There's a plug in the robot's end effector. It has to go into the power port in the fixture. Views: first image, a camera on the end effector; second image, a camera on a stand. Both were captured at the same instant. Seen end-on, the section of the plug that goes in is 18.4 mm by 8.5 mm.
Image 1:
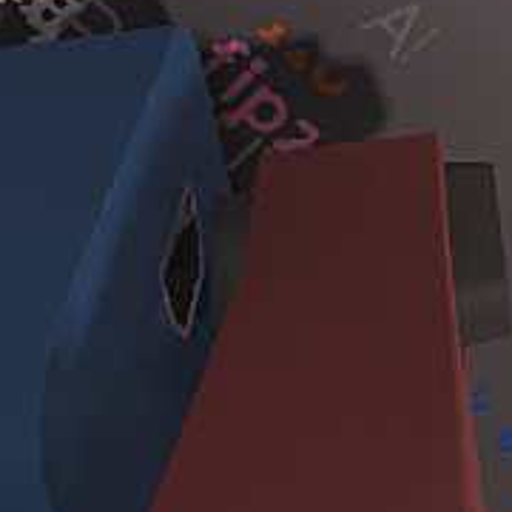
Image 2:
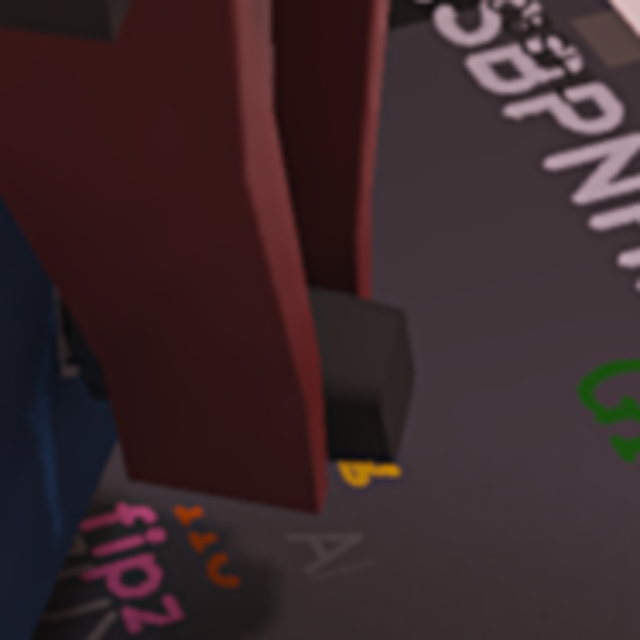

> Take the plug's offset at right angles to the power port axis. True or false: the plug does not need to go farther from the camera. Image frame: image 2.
False
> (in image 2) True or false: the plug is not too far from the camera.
True
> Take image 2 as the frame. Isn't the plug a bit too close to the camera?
Yes
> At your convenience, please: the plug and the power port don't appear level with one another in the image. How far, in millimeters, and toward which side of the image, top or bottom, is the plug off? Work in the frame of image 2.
Toward the bottom, 4.4 mm
